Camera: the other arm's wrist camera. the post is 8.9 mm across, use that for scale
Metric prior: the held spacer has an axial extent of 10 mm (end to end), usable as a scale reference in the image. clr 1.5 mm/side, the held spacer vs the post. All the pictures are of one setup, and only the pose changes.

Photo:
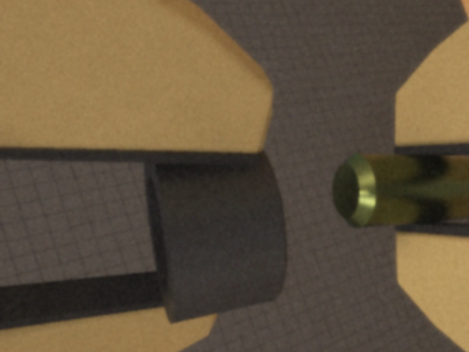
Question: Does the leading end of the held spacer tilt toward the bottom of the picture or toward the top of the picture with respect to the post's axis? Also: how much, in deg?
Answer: Up, 4°
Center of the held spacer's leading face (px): (260, 220)

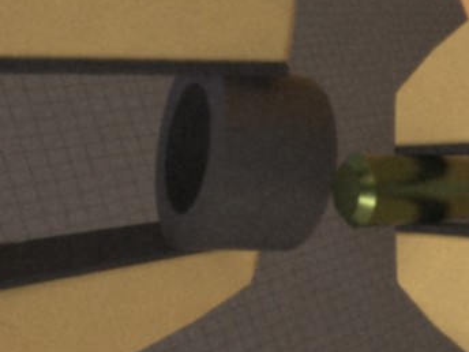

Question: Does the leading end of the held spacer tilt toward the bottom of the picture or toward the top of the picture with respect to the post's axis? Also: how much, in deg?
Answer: Down, 7°
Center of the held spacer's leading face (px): (290, 164)
